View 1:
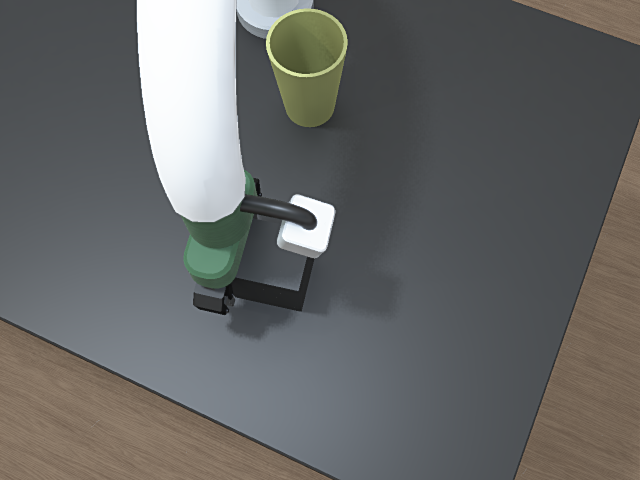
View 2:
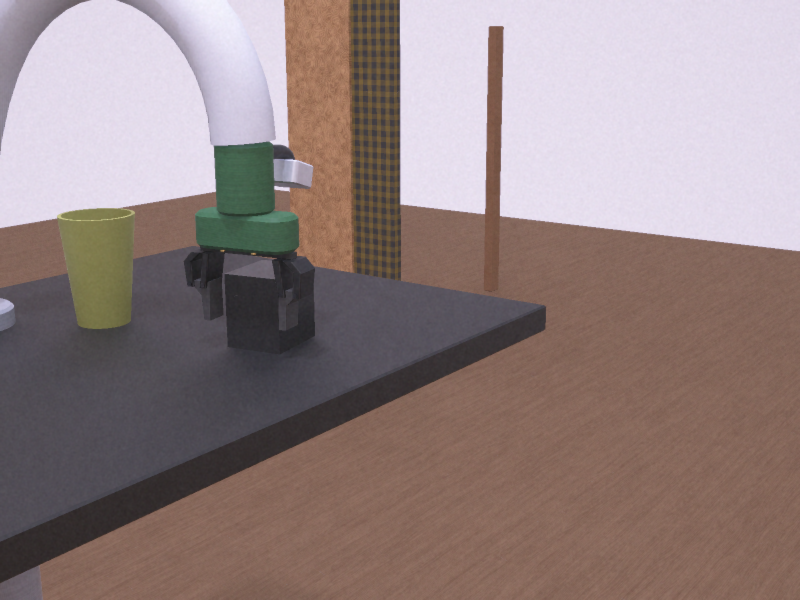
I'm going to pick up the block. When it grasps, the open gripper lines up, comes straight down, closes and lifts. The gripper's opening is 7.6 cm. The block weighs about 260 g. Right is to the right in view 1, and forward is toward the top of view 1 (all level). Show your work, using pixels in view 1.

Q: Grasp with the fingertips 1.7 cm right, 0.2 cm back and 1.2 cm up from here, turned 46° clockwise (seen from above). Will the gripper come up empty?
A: Open fingertips: (216, 277) and (285, 238)
Their height above the table: 4.2 cm
Way in: a finger hits the block at (282, 224).
Answer: Yes
